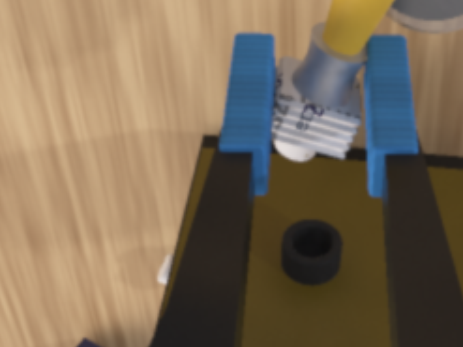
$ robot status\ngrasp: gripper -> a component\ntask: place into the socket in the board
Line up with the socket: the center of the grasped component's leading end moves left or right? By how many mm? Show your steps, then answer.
Leading end at (294, 146), socket at (312, 240)
Gap along the axis ≈ 30.0 mm
Pushed straight in, it lands at (288, 242)
Its miss has a component of 23.2 px left
Scale that way ≈ 4.36 px/mm
Offset = 23.2 / 4.36 = 5.3 mm
=> 5.3 mm right

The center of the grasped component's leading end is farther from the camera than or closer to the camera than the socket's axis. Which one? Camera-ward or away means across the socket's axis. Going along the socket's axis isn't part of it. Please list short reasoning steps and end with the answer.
Leading end at (294, 146), socket at (312, 240)
Gap along the axis ≈ 30.0 mm
Pushed straight in, it lands at (288, 242)
Its miss has a component of 3.5 px closer to the camera
Scale that way ≈ 3.33 px/mm
Offset = 3.5 / 3.33 = 1.1 mm
=> Closer
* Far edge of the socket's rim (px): (313, 225)
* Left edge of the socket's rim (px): (292, 239)
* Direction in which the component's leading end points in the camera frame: [-0.34, 0.75, 0.57]
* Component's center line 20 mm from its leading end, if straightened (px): (298, 69)
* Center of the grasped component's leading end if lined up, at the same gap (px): (320, 144)
